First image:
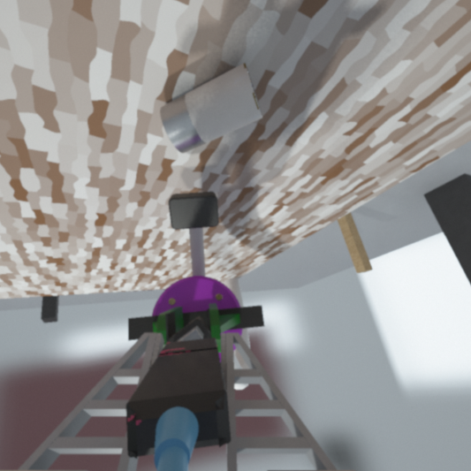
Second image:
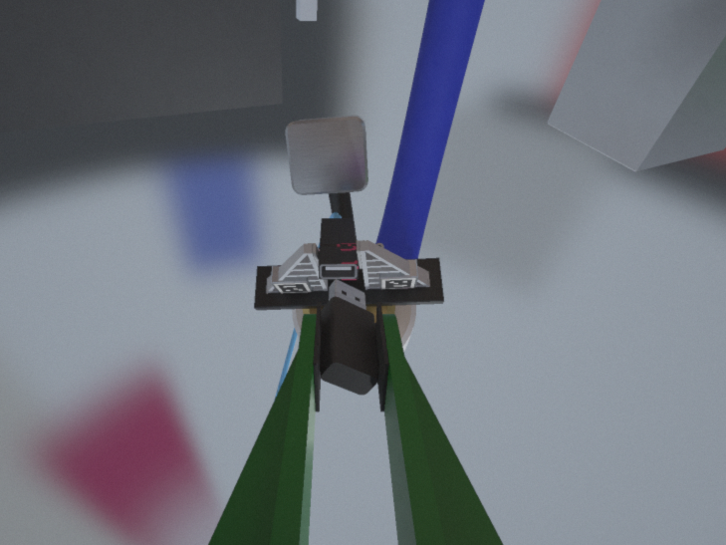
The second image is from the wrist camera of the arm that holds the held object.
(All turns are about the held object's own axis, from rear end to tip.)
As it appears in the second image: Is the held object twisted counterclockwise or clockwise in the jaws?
Clockwise

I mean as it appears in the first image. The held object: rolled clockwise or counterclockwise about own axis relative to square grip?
Counterclockwise

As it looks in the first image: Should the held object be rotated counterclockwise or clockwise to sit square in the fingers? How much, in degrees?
Clockwise, 31 deg

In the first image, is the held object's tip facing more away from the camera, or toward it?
Toward

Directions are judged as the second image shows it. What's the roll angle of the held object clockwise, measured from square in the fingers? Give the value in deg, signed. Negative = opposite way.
31
